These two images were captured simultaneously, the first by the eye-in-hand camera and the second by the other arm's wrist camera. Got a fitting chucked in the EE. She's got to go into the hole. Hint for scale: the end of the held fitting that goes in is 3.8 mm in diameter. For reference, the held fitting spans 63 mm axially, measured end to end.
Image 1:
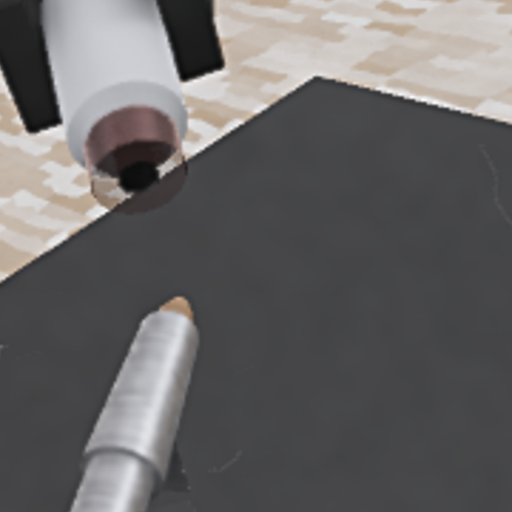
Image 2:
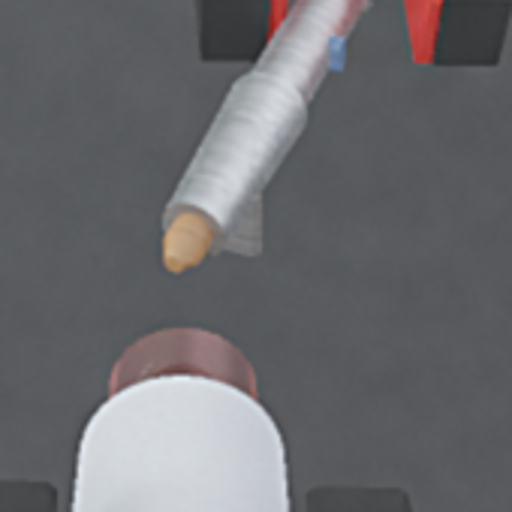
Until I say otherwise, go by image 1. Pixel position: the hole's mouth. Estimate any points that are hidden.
[139, 177]
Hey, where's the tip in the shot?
[180, 303]
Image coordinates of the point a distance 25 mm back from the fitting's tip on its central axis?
[118, 481]
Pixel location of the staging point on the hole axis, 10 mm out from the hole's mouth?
[155, 245]
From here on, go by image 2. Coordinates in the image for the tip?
[173, 264]
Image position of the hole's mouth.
[183, 390]
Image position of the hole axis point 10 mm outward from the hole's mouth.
[184, 309]
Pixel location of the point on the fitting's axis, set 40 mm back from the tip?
[316, 26]
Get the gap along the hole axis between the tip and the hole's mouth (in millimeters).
18 mm
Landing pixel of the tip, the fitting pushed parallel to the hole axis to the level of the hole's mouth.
[168, 401]
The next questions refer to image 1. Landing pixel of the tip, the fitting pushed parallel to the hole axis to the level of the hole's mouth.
[150, 181]
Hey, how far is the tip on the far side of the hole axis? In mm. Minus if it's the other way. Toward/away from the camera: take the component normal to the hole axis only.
1
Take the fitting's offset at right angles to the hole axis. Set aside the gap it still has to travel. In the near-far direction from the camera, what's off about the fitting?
It's too far from the camera.
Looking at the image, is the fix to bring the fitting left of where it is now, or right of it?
The fix is to bring it left.
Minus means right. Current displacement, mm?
-1 mm
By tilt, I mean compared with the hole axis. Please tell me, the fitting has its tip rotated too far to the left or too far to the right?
Too far to the right.
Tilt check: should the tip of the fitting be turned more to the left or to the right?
left
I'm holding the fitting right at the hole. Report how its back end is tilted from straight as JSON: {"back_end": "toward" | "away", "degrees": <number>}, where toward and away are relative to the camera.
{"back_end": "toward", "degrees": 10}
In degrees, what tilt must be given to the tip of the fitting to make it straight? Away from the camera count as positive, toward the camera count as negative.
-10°
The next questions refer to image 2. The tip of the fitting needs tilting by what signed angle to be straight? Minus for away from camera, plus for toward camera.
+12°
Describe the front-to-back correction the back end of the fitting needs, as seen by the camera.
Leaning away from the camera
